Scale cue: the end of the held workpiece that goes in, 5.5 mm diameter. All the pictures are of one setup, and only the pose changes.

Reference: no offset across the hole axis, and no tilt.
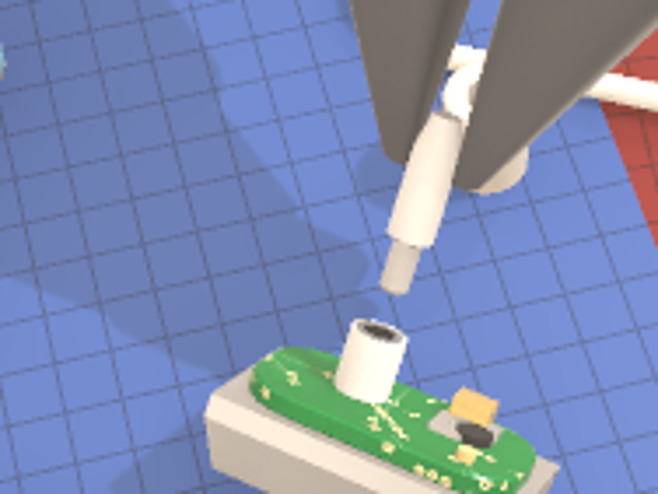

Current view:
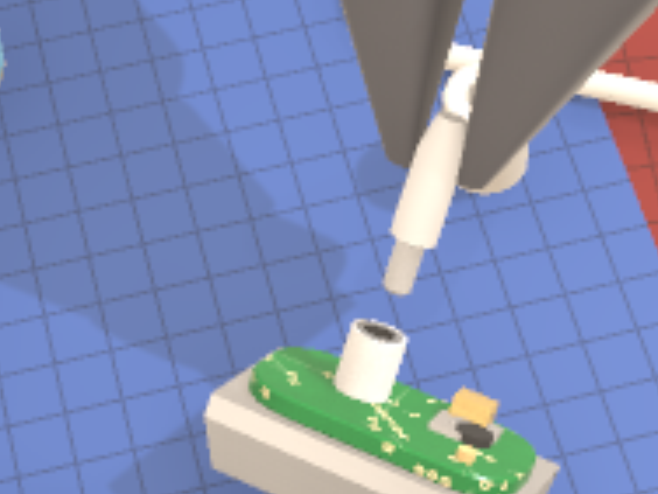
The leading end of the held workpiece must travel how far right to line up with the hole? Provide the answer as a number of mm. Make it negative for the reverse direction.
-0.5
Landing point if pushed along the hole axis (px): (381, 335)
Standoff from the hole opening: 9.1 mm

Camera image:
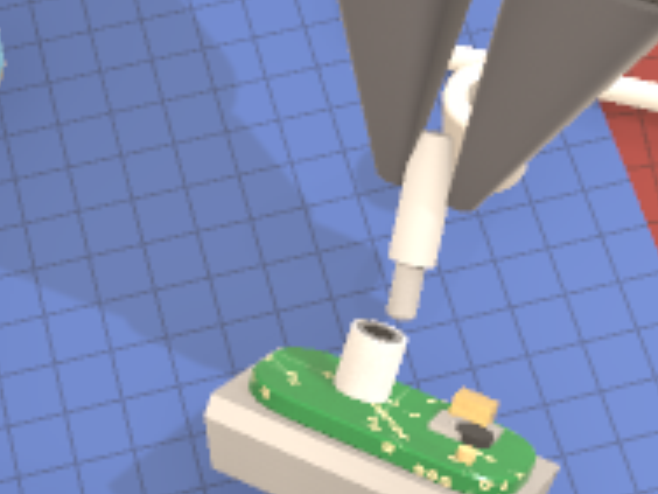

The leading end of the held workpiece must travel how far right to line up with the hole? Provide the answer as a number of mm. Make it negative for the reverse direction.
-2.8
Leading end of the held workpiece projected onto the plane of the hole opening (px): (393, 338)
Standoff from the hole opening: 4.3 mm

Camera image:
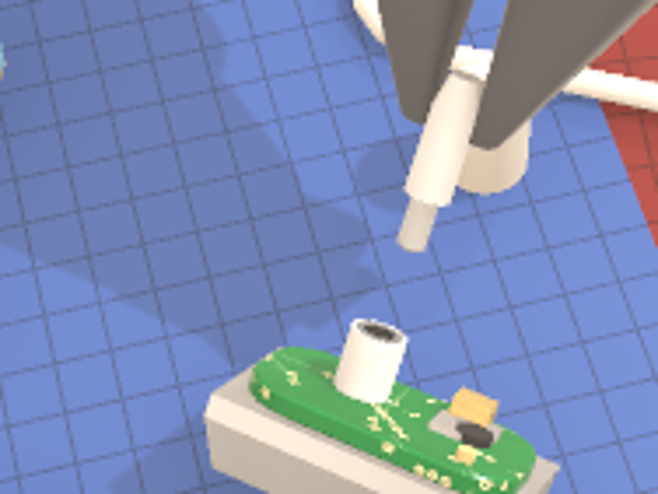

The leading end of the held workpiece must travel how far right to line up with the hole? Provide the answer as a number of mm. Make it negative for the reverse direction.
-0.6
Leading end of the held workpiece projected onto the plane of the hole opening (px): (384, 327)
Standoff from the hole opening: 16.3 mm

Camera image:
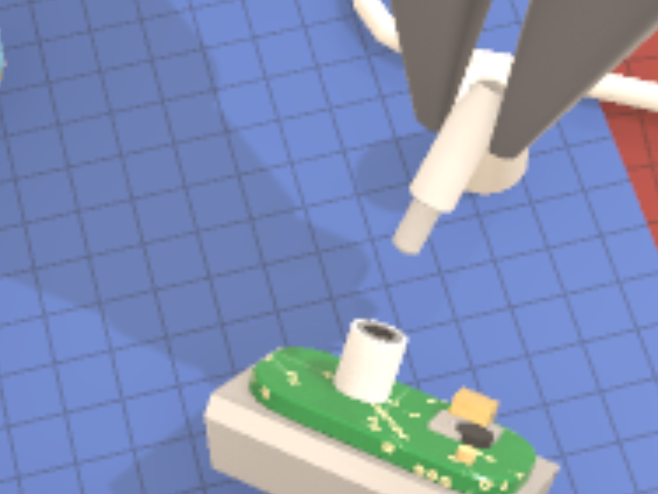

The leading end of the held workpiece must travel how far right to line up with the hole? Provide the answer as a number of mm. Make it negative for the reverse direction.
0.4
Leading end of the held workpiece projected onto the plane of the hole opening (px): (376, 335)
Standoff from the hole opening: 17.6 mm

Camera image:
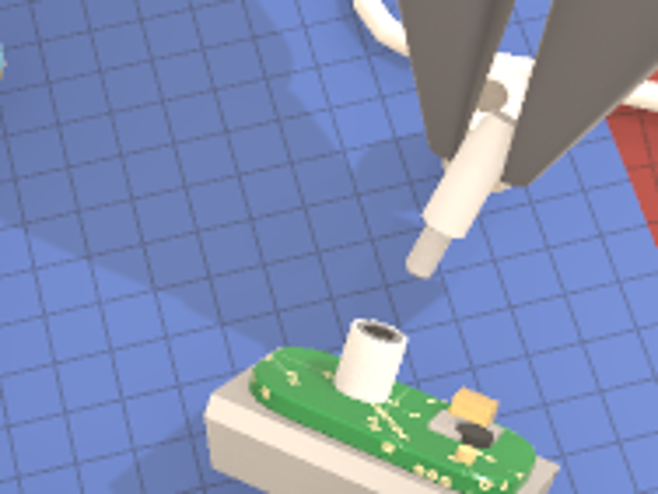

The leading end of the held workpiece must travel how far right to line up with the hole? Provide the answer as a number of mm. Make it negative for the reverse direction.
-3.1
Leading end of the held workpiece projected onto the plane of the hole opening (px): (398, 326)
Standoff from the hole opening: 11.1 mm

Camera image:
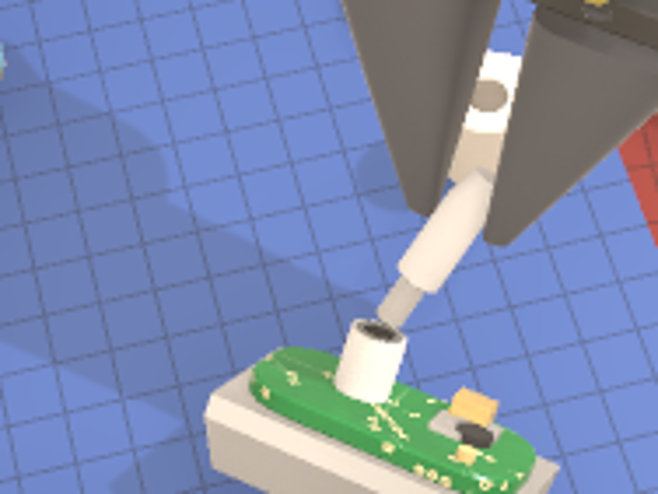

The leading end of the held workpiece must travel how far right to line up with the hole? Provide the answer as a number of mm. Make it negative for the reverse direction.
-0.7
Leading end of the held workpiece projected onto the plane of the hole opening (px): (384, 327)
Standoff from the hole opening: 1.3 mm

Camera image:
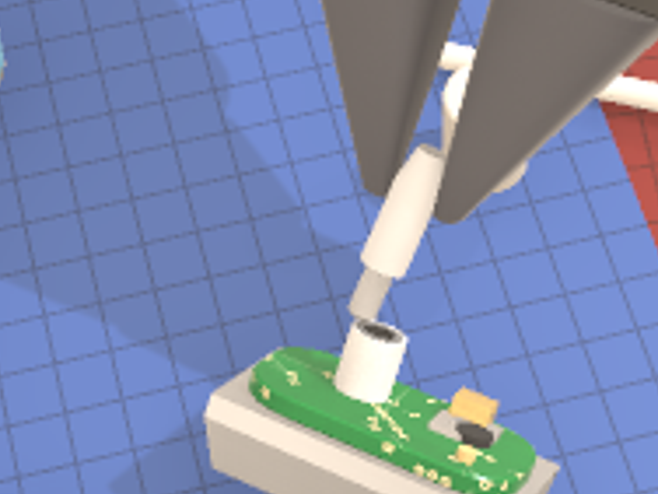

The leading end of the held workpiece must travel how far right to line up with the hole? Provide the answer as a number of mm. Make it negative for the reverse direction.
4.4
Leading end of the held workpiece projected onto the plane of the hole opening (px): (358, 322)
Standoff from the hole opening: 1.4 mm
